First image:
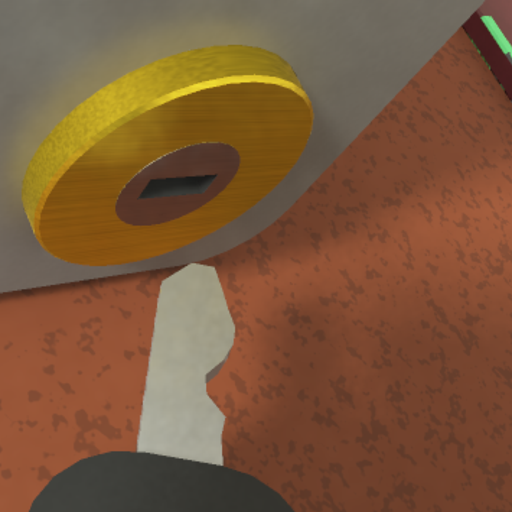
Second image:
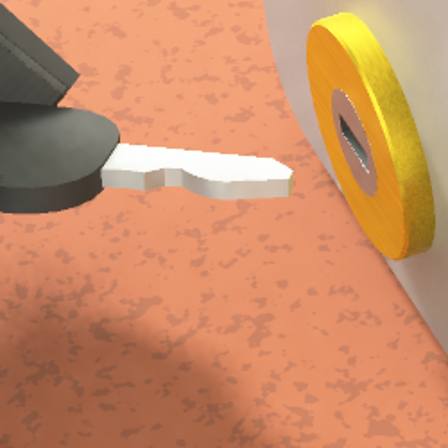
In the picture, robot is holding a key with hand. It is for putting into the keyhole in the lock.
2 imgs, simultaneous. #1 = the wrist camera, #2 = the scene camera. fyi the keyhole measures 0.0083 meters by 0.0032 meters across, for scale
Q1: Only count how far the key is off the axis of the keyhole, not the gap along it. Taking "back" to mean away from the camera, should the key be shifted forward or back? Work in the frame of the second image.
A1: forward
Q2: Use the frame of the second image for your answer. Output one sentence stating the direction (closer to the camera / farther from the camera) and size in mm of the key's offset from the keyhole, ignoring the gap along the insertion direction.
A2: The key is 2 mm farther from the camera.
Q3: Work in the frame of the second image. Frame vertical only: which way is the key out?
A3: Toward the bottom
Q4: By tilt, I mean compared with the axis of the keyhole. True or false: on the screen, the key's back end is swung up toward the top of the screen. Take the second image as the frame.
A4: True
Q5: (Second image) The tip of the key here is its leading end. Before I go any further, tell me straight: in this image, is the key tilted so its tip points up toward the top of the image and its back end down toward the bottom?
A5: No
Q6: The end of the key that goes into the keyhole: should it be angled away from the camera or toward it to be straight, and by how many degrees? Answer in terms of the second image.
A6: Away from the camera, 25°
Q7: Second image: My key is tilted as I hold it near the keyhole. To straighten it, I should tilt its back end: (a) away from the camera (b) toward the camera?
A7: b
